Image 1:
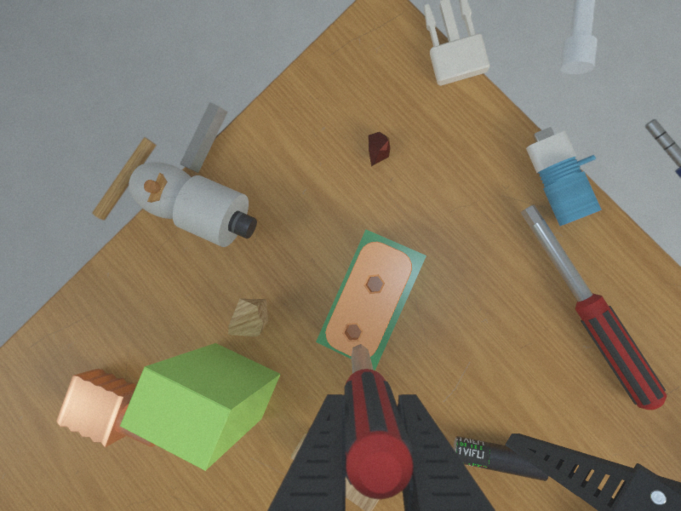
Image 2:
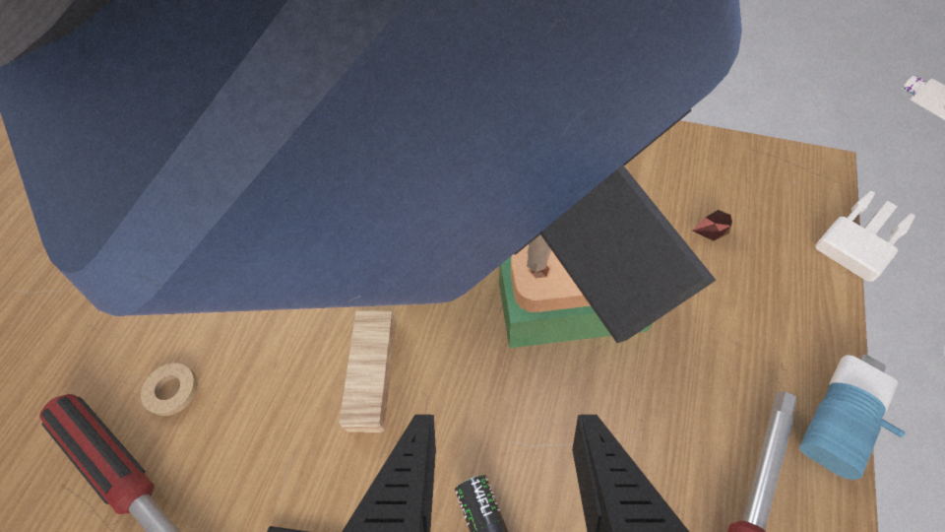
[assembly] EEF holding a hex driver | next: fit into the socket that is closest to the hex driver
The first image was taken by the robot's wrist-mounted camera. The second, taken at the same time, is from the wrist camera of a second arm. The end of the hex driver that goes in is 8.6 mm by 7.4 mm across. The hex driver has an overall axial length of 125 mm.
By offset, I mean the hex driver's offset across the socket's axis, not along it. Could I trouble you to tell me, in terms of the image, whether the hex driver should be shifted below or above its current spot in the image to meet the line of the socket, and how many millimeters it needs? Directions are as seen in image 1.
Above, 7.3 mm

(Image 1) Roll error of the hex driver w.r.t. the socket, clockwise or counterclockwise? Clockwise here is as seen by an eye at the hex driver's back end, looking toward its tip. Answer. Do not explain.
Counterclockwise

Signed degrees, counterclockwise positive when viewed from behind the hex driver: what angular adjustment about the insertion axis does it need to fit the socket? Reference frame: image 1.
-16

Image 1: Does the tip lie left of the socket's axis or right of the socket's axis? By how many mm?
Right, 5.9 mm

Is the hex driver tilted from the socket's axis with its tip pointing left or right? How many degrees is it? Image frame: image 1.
Left, 9°

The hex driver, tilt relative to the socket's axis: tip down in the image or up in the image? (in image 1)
Up
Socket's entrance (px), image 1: (352, 332)
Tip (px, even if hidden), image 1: (359, 352)
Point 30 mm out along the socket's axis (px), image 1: (344, 339)
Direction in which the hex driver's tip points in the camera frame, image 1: [0.00, -0.03, 1.00]
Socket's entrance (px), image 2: (539, 268)
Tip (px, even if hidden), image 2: (536, 262)
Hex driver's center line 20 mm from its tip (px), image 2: (541, 242)
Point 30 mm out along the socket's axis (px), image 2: (545, 229)
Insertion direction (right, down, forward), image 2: [0.04, 0.50, 0.86]
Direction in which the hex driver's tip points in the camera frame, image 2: [0.02, 0.36, 0.93]
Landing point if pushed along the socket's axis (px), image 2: (533, 286)
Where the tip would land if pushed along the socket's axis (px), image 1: (364, 346)

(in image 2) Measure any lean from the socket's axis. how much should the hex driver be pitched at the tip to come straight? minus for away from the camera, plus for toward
+9°

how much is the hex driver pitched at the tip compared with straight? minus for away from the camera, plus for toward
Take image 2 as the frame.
-9°
